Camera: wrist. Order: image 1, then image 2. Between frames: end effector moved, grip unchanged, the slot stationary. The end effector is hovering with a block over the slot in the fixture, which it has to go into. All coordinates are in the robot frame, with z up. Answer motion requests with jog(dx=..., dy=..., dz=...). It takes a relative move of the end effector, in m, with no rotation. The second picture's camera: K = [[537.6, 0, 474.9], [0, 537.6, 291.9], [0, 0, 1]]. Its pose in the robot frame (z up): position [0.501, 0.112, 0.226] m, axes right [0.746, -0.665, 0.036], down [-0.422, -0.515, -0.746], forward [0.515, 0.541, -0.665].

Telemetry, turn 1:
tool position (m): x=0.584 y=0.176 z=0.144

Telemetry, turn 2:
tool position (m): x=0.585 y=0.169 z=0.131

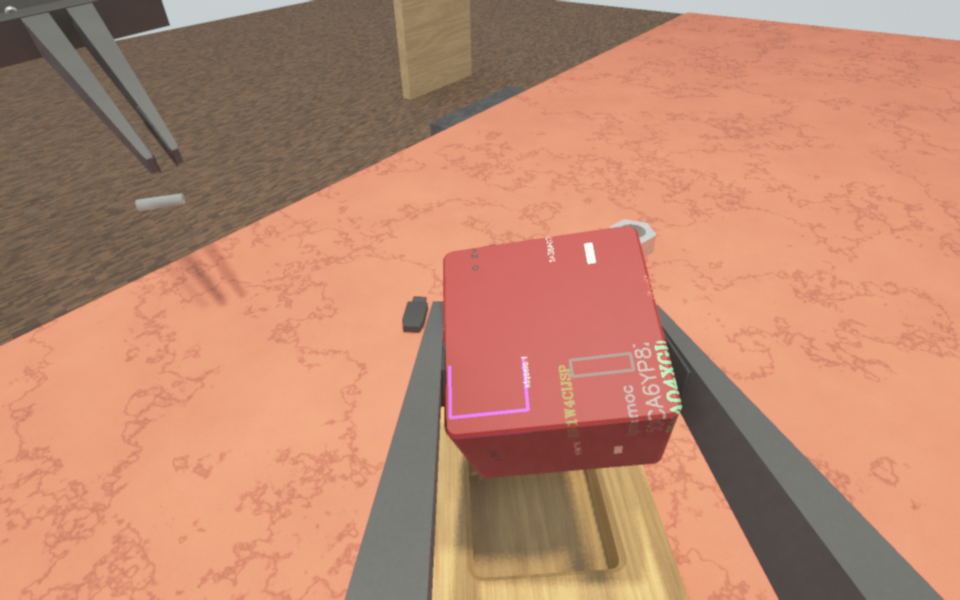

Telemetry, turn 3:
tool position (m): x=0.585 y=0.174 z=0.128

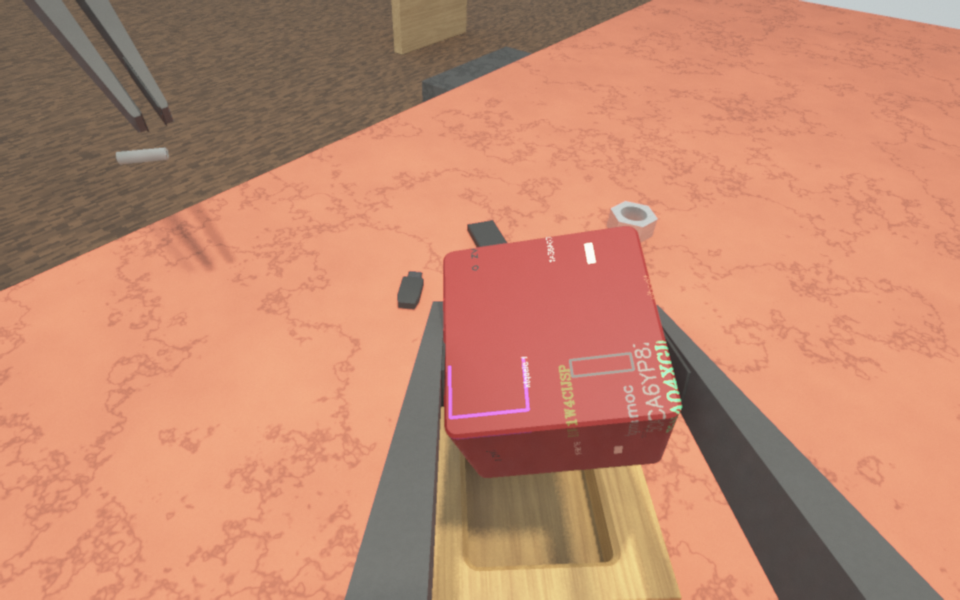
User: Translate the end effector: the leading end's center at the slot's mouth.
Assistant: jog(dx=0.002, dy=0.001, dz=-0.063)
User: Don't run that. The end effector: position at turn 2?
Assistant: x=0.585 y=0.169 z=0.131
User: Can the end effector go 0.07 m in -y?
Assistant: jog(dx=0.000, dy=-0.070, dz=0.000)
